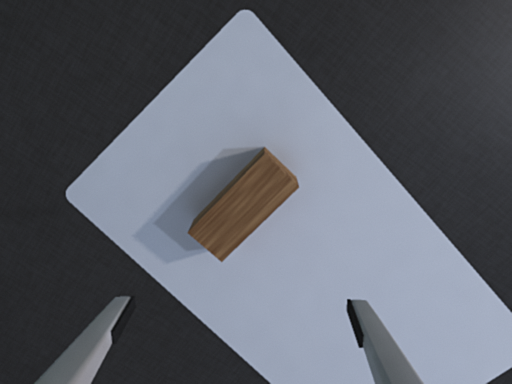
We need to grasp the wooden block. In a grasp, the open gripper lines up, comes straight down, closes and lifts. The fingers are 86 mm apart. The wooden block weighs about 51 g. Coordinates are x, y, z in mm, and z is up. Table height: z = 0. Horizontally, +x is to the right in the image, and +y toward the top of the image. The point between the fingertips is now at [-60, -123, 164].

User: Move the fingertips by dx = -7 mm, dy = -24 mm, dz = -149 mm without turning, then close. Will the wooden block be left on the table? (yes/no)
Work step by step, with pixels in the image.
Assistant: Open fingertips: [188, 222] and [298, 223]
Their height above the table: 15 mm
Way in: clear.
The fingers overlap it by 14 mm from their tips.
Width at the pads: 45 mm
Once gripped, the pads press on it about 25° from head-on.
Weight: about 51 g
Center of mass: [243, 204], 21 mm horizontally from the middle of where it's gripped
The pads can hold that.
Answer: no
